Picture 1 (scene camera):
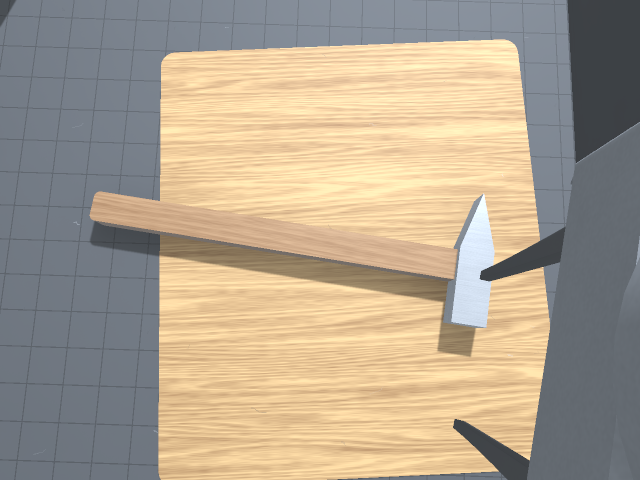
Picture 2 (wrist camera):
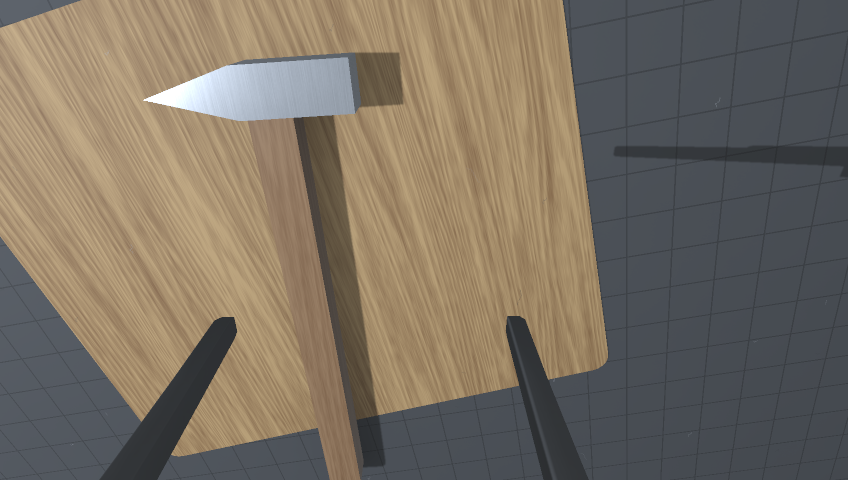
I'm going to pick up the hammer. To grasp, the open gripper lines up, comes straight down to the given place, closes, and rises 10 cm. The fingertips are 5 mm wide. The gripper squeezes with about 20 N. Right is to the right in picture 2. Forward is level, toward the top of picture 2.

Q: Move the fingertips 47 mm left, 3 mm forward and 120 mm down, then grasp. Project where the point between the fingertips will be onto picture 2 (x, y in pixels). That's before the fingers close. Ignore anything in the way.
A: (287, 145)

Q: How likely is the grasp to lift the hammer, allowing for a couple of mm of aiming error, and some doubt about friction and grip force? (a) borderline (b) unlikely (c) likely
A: a
